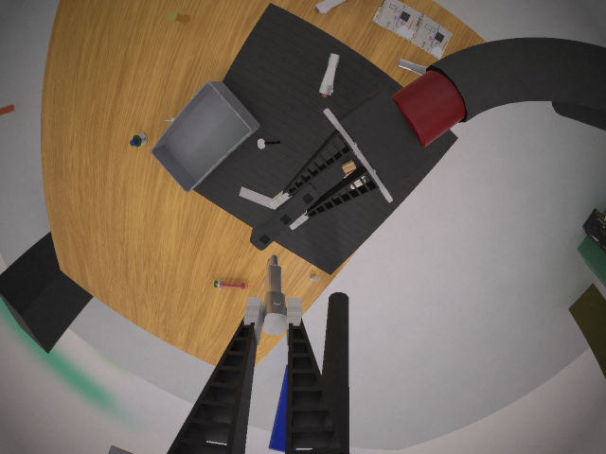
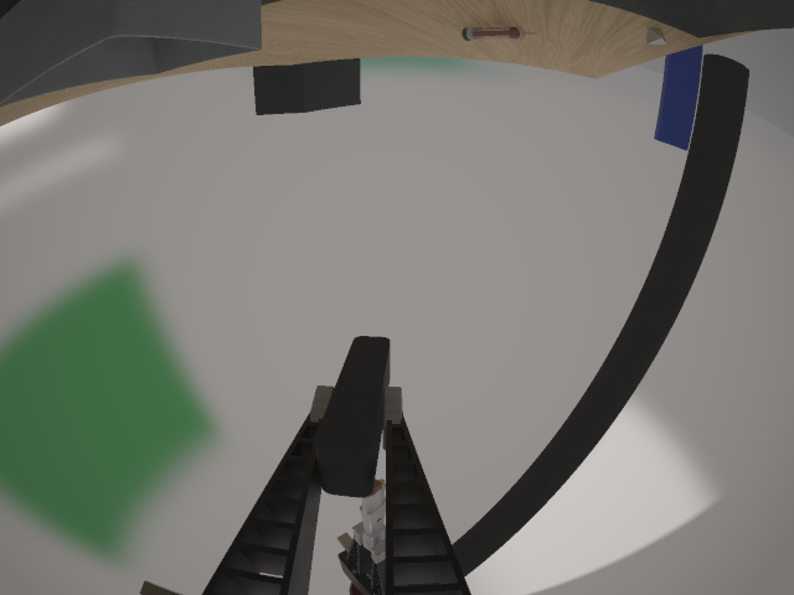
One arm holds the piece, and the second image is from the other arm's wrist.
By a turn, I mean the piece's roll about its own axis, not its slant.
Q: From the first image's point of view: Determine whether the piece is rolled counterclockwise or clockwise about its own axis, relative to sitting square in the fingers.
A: Clockwise
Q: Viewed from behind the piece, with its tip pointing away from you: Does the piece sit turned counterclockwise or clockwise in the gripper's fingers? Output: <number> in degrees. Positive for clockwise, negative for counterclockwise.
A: 13.1
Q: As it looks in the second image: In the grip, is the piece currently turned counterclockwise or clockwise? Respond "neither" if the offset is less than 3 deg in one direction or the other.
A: Counterclockwise
